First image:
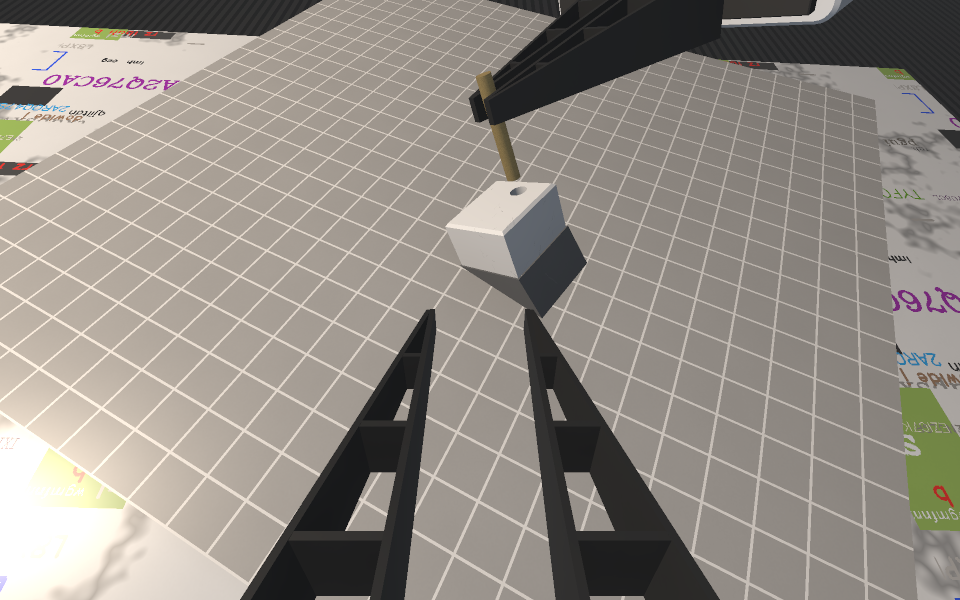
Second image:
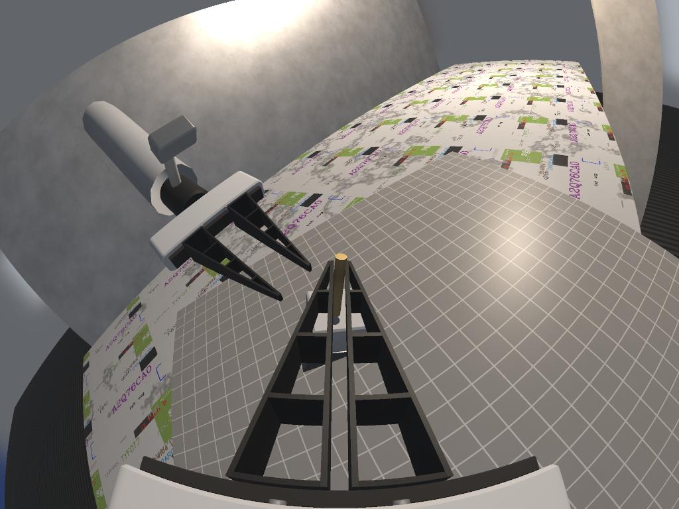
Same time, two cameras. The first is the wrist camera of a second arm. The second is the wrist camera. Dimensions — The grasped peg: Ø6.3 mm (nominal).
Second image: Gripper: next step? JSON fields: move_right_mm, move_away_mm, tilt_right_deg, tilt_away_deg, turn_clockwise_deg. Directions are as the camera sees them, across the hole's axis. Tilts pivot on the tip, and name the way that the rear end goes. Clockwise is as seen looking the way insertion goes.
{"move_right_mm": -0.6, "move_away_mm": 0.0, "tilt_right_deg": 0, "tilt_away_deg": 0, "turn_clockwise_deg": 0}

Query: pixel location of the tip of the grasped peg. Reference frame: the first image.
[513, 178]

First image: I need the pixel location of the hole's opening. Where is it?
[518, 191]

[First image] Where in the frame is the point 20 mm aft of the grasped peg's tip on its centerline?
[501, 135]

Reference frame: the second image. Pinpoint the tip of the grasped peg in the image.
[335, 313]

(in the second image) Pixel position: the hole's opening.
[333, 320]

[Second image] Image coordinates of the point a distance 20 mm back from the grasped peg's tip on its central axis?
[337, 290]

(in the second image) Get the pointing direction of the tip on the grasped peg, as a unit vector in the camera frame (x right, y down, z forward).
[-0.08, 0.82, 0.56]

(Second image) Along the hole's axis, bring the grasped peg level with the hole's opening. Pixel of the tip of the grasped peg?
[334, 320]

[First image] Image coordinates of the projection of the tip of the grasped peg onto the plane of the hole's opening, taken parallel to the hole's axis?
[517, 190]
